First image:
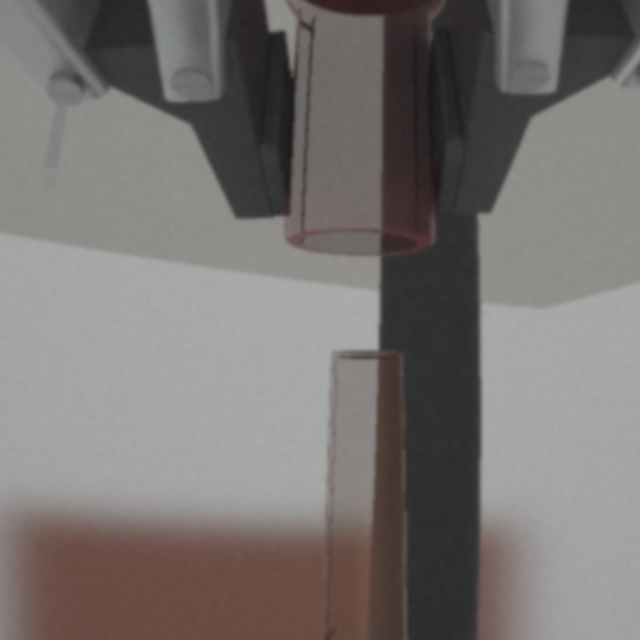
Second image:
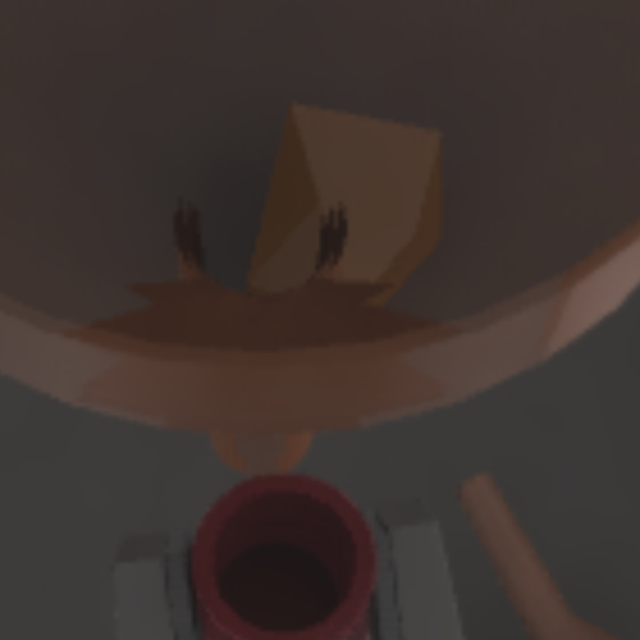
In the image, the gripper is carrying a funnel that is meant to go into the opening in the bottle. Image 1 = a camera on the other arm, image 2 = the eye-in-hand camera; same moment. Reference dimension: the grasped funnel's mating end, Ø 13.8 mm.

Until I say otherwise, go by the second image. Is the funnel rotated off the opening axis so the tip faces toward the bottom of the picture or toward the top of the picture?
down
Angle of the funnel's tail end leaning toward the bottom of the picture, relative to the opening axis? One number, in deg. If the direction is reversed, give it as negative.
-5
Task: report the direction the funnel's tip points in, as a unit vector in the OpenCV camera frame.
[-0.03, 0.51, 0.86]
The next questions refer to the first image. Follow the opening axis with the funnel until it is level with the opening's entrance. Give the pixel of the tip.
(368, 258)
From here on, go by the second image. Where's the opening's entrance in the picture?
(284, 561)
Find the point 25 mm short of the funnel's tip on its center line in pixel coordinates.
(260, 339)
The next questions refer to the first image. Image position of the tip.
(366, 352)
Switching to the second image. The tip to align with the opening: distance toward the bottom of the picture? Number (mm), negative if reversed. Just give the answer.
12
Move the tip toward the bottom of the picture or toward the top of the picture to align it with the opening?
down
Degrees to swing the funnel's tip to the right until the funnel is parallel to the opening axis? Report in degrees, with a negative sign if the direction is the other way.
-1
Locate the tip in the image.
(261, 427)
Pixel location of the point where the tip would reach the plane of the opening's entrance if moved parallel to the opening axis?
(258, 458)
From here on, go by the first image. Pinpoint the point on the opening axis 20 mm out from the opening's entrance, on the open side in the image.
(356, 385)
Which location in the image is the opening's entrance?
(359, 243)
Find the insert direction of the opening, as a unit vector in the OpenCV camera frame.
[0.02, -0.96, 0.27]
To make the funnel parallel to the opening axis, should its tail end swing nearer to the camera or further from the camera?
nearer
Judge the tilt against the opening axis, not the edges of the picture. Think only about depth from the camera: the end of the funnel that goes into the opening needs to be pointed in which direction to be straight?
Away from the camera
